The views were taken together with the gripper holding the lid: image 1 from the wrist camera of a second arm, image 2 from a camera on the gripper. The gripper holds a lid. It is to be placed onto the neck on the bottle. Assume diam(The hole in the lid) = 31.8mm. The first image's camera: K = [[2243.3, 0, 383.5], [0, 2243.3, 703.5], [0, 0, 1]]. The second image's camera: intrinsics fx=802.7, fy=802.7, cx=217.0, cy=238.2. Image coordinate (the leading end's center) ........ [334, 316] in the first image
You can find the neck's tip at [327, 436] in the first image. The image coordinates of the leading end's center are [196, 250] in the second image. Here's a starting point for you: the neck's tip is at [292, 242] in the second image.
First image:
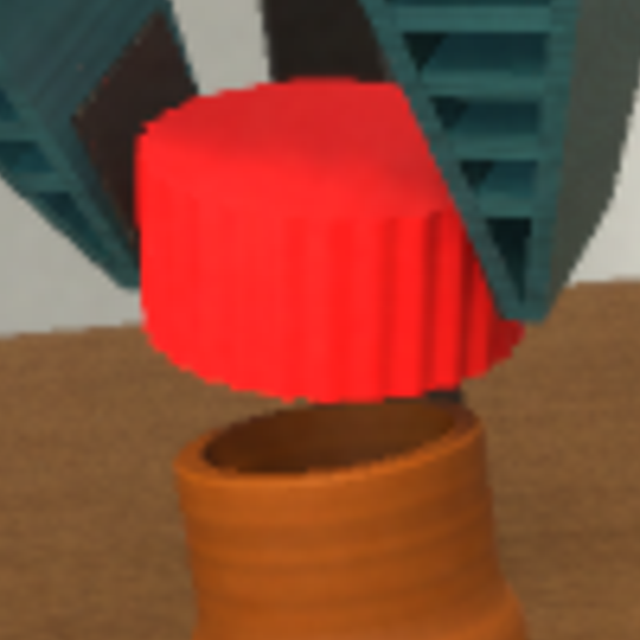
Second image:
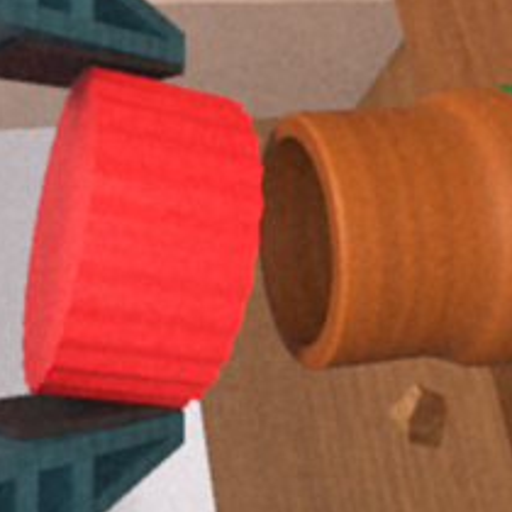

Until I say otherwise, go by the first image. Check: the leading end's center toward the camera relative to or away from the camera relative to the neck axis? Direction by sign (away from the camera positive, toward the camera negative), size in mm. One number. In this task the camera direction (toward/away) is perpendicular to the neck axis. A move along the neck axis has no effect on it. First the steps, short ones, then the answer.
The first image: leading end at [334, 316], neck at [327, 436]
The second image: leading end at [196, 250], neck at [292, 242]
Let g be the gap along the axis, d the offset away from the first image's camera, and s the offset to the right in the first image
s ≈ 2.3 mm
In the first image it looks 11.5 mm out along the axis: 0.97 g + 0.24 d = 11.5
In the second image it looks 0.1 mm across the axis (down is positive): 0.52 d - 0.85 s = 0.1
Solving: g = 10.9 mm, d = 4.0 mm
Answer: 4.0

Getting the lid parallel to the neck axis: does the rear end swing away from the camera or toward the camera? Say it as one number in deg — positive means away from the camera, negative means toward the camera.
13

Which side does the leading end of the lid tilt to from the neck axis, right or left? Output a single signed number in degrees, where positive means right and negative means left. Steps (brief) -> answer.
Leading end at [334, 316]
10 mm back along its center line: [336, 220]
If it were straight, that would be at [320, 214]
The difference has a component of 14.1 px right
At about 10.37 px/mm, that's 14.1 / 10.37 = 1.4 mm
Its rear end leans asin(1.4 / 10) = 8° that way, so its leading end points left
Answer: -8

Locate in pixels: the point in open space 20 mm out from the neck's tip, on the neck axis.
[299, 233]

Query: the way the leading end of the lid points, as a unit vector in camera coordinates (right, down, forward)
[-0.02, 0.83, 0.56]

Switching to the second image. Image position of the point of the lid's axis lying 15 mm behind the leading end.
[75, 230]

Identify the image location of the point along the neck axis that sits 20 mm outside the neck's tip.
[127, 256]

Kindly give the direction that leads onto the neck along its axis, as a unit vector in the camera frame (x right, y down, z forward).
[0.97, -0.08, 0.23]

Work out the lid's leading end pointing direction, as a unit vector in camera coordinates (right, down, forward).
[0.93, 0.16, 0.34]

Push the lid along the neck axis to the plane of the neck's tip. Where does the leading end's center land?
[281, 243]

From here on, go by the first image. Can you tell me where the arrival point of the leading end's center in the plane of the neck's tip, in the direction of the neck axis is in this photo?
[349, 424]
